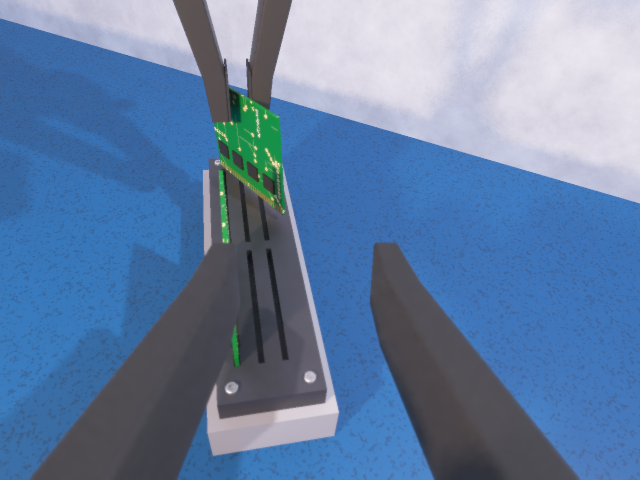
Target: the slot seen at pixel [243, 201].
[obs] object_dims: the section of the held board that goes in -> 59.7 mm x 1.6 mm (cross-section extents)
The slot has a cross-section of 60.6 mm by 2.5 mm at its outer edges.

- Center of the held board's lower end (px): (250, 188)
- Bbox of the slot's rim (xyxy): [237, 168, 250, 241]
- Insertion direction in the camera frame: [-0.06, 0.72, 0.69]
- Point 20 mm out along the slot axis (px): (241, 170)
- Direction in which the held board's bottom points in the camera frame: [0.00, 0.75, 0.67]
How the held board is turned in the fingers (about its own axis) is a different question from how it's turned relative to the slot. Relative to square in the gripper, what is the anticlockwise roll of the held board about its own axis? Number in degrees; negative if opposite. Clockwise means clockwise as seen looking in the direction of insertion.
+29
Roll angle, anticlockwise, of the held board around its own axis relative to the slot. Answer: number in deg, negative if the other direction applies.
+29
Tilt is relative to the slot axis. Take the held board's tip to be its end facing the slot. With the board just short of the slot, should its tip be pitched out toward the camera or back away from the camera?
Back away from the camera
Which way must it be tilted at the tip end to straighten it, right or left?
left
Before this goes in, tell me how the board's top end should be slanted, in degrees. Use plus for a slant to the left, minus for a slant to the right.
-3°
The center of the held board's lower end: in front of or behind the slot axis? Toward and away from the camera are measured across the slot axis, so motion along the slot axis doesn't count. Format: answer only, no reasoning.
Behind
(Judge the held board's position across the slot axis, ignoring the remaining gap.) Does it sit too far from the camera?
Yes.
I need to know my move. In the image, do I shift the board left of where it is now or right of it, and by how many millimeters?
Left of it, 4 mm
